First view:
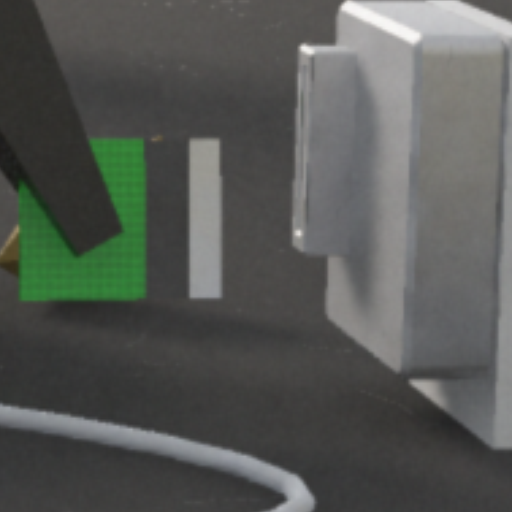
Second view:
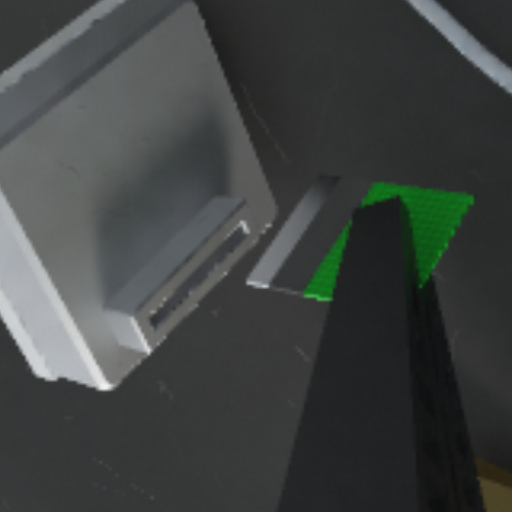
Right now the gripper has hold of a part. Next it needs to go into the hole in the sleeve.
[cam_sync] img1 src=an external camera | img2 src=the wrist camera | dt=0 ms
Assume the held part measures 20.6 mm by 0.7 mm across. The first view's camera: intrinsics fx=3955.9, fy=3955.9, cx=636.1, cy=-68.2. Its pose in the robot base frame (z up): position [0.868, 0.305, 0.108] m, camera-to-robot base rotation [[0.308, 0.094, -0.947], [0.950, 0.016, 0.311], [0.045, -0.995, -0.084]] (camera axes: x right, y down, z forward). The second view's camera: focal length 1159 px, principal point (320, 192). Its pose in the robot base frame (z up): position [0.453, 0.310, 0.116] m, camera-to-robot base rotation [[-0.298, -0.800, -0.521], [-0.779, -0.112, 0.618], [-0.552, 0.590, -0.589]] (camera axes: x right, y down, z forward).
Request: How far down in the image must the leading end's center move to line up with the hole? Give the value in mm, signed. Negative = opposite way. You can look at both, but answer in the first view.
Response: -8.9

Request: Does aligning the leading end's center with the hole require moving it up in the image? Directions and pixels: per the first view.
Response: yes

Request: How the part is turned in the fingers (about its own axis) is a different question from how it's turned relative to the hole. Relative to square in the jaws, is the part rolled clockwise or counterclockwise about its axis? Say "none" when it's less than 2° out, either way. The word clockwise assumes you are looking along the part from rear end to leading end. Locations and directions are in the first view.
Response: clockwise

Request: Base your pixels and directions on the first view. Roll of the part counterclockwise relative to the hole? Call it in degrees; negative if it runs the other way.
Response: 9.9

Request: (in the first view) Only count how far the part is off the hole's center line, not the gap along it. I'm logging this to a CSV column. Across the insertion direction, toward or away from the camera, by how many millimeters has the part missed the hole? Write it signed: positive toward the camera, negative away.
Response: 2.8

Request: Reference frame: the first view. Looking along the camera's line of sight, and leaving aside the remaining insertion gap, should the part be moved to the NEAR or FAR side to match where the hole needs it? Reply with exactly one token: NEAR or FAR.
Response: FAR
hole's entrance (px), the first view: (301, 150)
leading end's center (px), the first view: (219, 218)
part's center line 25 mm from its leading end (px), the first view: (28, 219)
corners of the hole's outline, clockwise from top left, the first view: (302, 66), (306, 68), (300, 233), (296, 230)
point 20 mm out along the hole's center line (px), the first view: (152, 150)
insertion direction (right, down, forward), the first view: [0.95, 0.02, 0.31]
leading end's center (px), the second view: (284, 227)
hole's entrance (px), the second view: (200, 274)
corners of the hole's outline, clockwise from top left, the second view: (242, 223), (247, 233), (155, 329), (149, 318)
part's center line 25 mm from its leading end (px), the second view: (432, 252)
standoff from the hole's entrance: 11.6 mm
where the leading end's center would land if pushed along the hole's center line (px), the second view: (225, 217)
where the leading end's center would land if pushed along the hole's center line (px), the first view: (306, 217)
